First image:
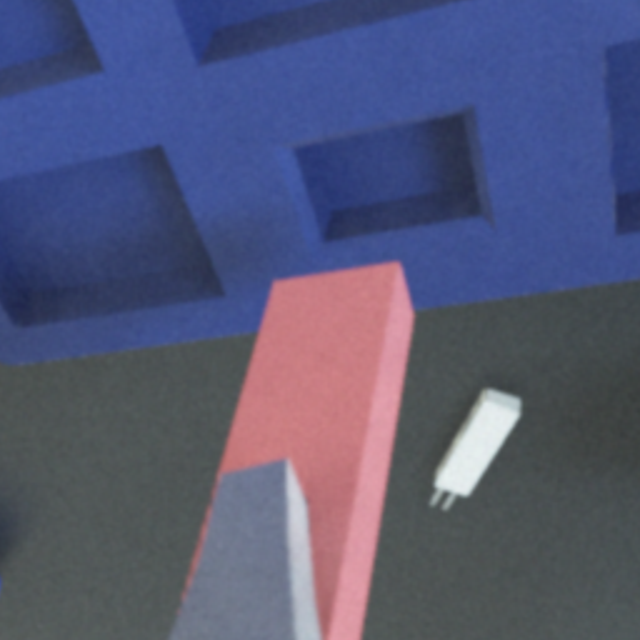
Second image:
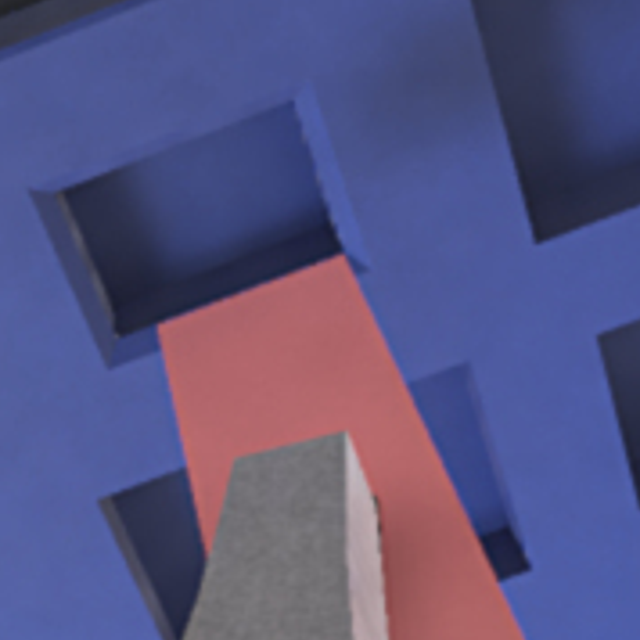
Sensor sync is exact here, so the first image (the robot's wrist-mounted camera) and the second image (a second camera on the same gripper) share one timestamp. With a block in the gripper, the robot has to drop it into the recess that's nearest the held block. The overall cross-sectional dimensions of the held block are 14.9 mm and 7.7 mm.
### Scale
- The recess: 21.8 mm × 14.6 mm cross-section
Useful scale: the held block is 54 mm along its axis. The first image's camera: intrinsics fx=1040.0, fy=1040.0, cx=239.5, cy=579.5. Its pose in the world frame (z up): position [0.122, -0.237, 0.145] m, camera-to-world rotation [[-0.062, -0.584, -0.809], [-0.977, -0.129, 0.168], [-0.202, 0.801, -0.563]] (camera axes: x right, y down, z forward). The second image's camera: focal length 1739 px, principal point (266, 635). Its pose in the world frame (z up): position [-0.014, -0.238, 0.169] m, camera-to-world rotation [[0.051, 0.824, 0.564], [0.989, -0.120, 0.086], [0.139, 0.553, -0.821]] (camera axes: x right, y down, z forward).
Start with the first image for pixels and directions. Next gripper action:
It's lined up and straight, so push it straight in.

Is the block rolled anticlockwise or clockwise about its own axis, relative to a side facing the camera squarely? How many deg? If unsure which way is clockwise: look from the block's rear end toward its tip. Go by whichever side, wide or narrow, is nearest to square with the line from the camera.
anticlockwise, 25°
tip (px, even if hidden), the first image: (344, 296)
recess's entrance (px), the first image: (386, 189)
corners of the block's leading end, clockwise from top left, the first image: (279, 281), (396, 263), (409, 311), (296, 326)
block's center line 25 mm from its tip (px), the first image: (309, 451)
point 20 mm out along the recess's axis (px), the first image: (365, 290)
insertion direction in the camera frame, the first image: [0.20, -0.80, 0.56]
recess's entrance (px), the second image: (204, 230)
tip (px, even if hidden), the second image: (265, 332)
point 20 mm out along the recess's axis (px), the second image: (233, 324)
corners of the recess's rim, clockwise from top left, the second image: (54, 199), (296, 105), (348, 259), (118, 347)
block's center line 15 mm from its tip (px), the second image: (296, 421)
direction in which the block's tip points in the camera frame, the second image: [-0.14, -0.56, 0.82]
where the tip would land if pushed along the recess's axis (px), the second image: (231, 229)
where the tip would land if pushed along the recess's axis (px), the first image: (368, 187)
